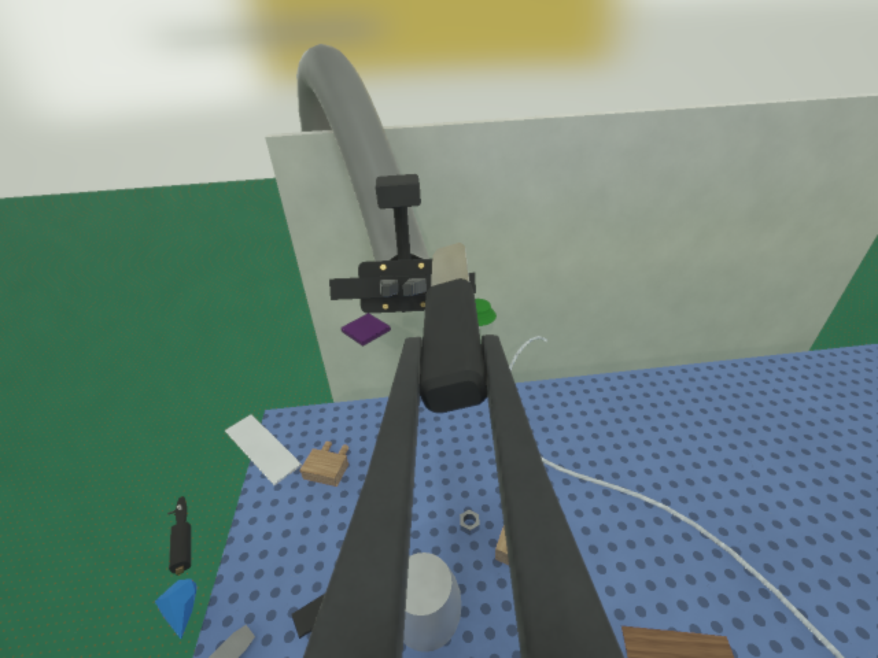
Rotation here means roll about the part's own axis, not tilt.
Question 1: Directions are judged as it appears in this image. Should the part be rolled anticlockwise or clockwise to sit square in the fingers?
Clockwise
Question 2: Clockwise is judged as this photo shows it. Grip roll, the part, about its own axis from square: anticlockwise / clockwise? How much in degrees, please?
Anticlockwise, 15.1°
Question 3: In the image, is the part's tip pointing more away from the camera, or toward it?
Away
